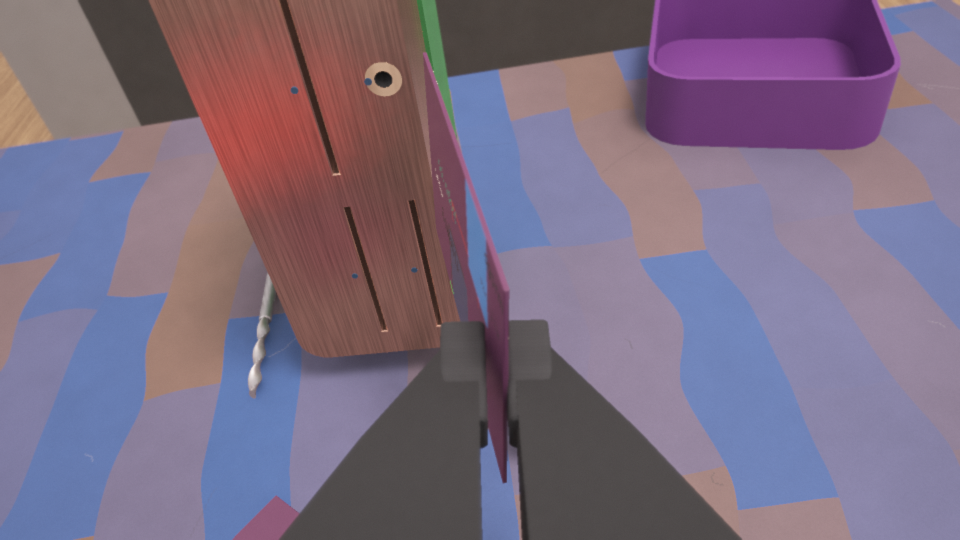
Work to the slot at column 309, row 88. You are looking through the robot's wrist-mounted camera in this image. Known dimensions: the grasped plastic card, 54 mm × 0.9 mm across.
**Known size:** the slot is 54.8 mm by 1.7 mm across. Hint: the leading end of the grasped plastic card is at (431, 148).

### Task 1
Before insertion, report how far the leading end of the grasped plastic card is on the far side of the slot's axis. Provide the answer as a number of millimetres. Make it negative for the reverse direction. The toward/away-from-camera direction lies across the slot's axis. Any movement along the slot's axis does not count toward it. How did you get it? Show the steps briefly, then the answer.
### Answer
Tip at (431, 148), slot at (309, 88)
Gap along the axis ≈ 8.2 mm
Pushed straight in, it lands at (432, 132)
Its miss has a component of 16.6 px away from the camera
Scale that way ≈ 3.26 px/mm
Offset = 16.6 / 3.26 = 5.1 mm
Final answer: 5.1
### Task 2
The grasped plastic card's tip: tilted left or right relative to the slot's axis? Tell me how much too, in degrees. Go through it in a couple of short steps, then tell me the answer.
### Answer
Tip at (431, 148)
50 mm back along its center line: (467, 269)
If it were straight, that would be at (424, 276)
The difference has a component of 40.2 px right
At about 4.61 px/mm, that's 40.2 / 4.61 = 8.7 mm
Its tail end leans asin(8.7 / 50) = 10° that way, so its tip points left
Final answer: Left, 10°
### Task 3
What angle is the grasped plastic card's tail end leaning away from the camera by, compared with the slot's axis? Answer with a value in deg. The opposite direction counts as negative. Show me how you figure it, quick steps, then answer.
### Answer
Tip at (431, 148)
50 mm back along its center line: (467, 269)
If it were straight, that would be at (424, 276)
The difference has a component of 11.5 px toward the camera
At about 3.47 px/mm, that's 11.5 / 3.47 = 3.3 mm
Its tail end leans asin(3.3 / 50) = 4° that way, so its tip points away from the camera
Final answer: -4
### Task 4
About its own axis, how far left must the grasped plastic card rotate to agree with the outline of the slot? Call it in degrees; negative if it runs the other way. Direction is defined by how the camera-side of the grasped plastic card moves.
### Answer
6
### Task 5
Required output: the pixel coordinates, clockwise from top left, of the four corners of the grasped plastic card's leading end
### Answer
(423, 57), (426, 57), (438, 223), (435, 224)
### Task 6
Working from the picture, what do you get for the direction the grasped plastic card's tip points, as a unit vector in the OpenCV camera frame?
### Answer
[-0.20, -0.65, 0.73]
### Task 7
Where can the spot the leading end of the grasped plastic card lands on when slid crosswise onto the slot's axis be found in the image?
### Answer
(304, 103)
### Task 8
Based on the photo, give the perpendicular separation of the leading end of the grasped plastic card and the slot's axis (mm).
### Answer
34.3 mm
